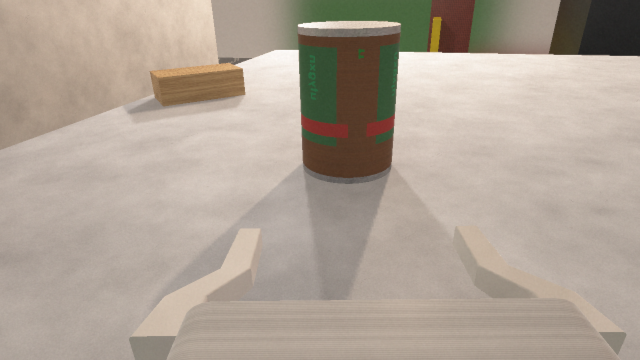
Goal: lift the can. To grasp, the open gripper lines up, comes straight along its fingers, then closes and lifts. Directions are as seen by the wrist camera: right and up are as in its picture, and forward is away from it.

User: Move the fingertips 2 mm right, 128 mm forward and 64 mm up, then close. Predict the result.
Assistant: It slips out as the fingers close.

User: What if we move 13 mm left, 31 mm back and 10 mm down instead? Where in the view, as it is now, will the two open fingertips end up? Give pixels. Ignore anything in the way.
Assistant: (210, 281) and (446, 279)

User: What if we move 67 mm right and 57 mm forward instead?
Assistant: (394, 223) and (538, 221)
